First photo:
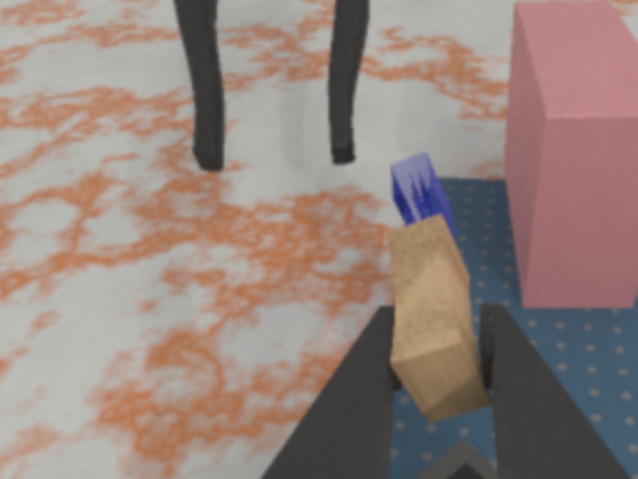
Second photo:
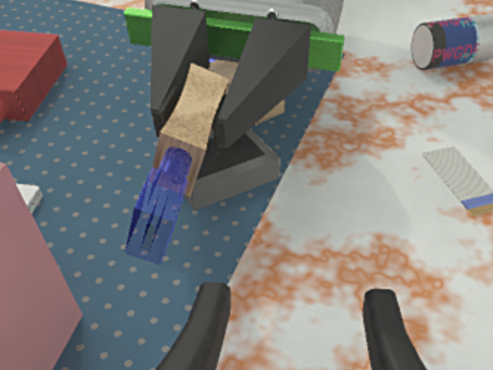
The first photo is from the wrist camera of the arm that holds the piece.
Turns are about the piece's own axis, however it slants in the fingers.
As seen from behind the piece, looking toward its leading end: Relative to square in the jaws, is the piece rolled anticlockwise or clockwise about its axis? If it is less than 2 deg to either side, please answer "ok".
anticlockwise

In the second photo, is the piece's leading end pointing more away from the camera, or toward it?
toward

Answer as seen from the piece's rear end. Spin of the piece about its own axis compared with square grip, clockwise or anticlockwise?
anticlockwise

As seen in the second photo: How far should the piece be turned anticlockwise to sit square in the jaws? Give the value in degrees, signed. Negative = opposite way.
+19
